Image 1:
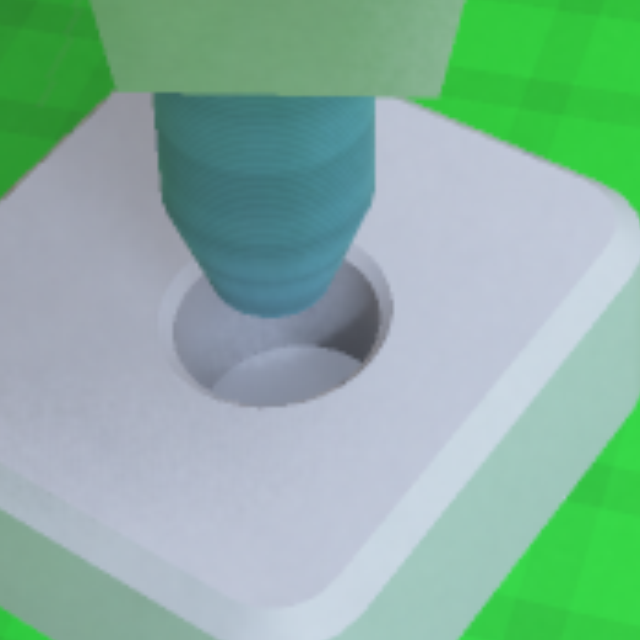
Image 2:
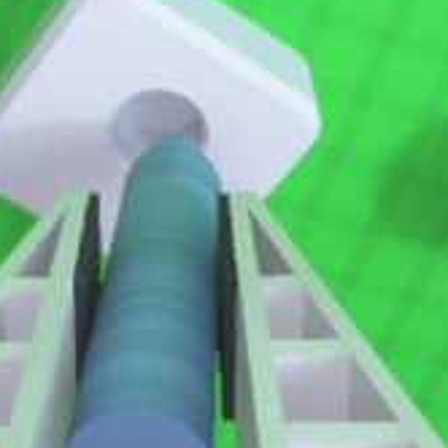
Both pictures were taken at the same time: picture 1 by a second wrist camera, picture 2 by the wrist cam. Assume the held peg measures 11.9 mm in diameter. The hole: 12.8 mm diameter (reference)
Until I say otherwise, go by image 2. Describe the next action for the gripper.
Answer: Swing the held peg's rear end 2° right and 5° away from the camera, pivoting on its leading end. Shift the held peg 3 mm left and 1 mm away from the camera. Then guide it straight in.
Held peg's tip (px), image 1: (271, 272)
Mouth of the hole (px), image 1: (274, 313)
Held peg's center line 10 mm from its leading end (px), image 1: (266, 145)
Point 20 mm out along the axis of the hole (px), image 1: (231, 74)
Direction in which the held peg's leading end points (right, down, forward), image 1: [0.02, 0.72, 0.69]
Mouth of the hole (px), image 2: (157, 134)
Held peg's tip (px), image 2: (176, 159)
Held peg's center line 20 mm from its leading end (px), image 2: (165, 251)
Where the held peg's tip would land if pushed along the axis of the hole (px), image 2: (178, 130)
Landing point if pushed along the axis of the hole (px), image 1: (285, 350)
